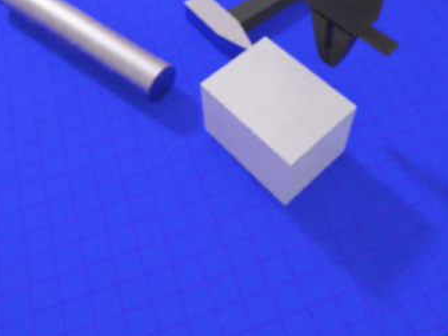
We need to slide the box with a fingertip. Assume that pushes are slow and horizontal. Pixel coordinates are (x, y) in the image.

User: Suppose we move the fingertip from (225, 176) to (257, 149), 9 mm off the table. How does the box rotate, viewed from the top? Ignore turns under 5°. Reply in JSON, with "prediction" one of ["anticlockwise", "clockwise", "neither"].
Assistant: {"prediction": "neither"}
